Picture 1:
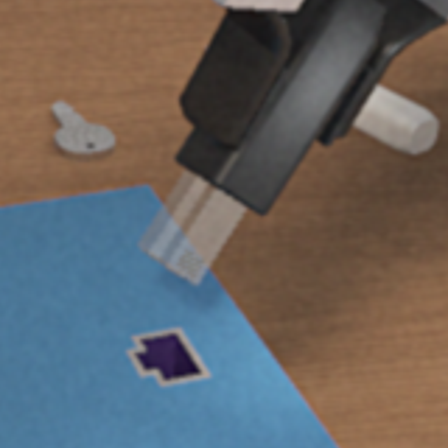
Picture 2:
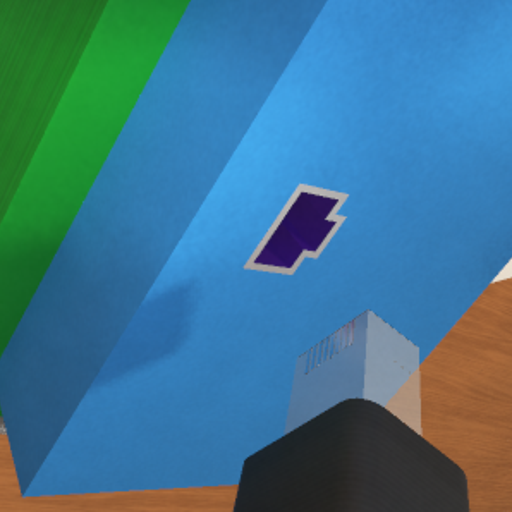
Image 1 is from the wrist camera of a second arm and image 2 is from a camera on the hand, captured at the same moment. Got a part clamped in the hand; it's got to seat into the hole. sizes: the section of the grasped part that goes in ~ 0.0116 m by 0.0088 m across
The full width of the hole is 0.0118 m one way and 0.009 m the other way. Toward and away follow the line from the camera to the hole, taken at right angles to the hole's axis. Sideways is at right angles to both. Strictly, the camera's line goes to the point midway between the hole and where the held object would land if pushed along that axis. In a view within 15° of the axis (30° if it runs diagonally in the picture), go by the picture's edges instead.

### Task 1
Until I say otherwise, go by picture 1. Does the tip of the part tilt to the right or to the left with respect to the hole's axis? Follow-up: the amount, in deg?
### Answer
29° left
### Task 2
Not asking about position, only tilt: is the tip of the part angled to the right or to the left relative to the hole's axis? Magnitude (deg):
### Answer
29° left
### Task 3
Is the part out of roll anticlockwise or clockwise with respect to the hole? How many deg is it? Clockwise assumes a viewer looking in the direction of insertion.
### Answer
5° clockwise
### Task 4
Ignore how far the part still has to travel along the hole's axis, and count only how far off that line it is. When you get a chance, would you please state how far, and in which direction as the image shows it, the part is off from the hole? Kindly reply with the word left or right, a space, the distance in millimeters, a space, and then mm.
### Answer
left 1.6 mm
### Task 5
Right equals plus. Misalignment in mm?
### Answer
-1.6 mm
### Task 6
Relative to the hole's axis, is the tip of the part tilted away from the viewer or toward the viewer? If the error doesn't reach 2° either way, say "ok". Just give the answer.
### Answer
Toward
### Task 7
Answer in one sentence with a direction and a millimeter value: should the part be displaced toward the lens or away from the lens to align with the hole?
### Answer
It should be displaced 3.6 mm toward the lens.
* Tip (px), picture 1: (167, 266)
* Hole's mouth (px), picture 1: (170, 356)
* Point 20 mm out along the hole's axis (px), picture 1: (177, 256)
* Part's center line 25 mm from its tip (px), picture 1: (250, 136)
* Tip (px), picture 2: (355, 351)
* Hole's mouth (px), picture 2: (295, 231)
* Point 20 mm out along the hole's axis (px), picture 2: (403, 359)
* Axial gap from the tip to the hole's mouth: 15.6 mm
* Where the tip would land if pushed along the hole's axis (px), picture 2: (279, 254)
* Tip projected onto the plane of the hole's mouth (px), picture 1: (162, 342)
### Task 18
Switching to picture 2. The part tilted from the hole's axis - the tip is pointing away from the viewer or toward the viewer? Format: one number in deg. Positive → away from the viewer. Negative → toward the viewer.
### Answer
+30
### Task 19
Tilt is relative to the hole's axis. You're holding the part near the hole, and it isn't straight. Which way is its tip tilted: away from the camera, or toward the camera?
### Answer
away
